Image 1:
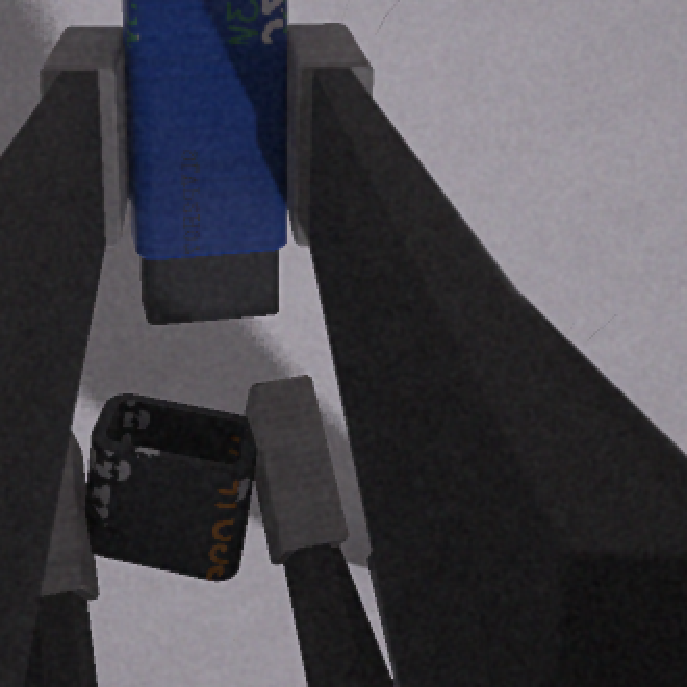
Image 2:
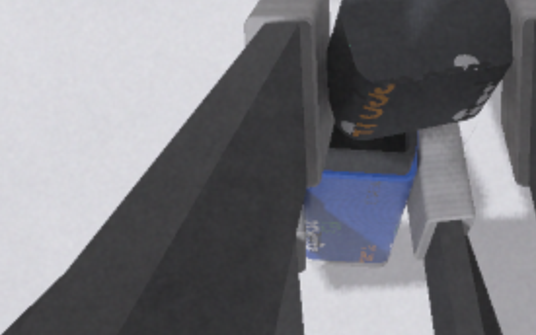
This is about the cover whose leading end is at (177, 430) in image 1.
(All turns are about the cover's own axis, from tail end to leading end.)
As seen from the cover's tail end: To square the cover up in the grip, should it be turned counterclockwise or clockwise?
clockwise
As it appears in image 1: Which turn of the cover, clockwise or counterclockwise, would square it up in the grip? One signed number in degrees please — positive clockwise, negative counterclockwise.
-17
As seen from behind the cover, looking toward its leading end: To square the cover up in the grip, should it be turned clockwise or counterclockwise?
clockwise
